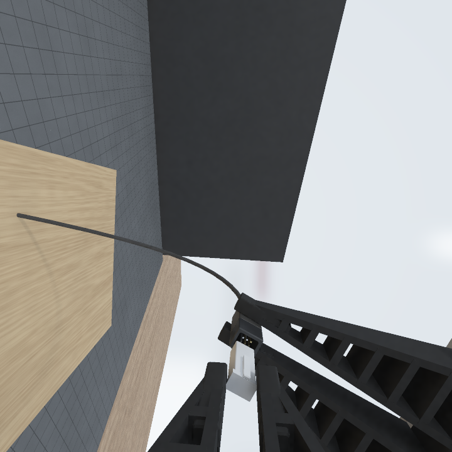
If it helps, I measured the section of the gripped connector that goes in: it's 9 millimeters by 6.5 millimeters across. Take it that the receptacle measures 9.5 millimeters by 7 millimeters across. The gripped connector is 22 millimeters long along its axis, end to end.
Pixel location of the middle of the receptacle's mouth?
(246,343)
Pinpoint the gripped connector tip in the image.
(242,350)
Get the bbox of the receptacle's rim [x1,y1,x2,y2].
[233, 331, 259, 355]
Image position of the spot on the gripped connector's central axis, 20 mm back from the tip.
(241,382)
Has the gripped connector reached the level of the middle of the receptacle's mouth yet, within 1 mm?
yes
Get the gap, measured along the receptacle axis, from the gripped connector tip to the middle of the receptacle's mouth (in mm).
0.2 mm
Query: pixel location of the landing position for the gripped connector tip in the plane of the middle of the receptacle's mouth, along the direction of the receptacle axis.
(242,350)
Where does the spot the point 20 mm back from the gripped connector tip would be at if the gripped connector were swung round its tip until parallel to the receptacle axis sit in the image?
(241,382)
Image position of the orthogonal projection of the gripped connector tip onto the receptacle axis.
(246,343)
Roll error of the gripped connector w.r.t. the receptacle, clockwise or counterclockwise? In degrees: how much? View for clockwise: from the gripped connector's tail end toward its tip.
0°
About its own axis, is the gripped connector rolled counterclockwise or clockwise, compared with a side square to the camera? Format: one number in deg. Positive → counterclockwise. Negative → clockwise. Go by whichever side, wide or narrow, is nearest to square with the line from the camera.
-26
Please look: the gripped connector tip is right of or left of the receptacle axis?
left
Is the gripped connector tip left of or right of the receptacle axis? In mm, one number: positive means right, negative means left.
-1.7
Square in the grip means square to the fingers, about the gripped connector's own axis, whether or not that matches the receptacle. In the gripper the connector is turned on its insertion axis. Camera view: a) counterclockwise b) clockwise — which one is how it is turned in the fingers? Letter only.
b
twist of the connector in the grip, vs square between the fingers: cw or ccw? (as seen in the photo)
cw
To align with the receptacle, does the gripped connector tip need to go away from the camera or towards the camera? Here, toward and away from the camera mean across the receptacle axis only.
towards
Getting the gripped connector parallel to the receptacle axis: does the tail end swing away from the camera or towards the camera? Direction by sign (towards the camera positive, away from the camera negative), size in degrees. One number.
0
